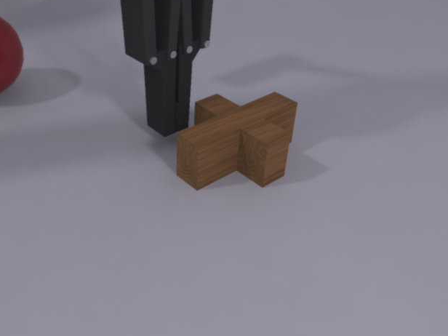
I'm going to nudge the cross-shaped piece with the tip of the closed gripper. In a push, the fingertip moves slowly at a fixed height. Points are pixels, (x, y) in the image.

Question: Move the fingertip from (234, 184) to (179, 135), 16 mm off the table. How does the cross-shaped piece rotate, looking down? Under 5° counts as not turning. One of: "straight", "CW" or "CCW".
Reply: CW
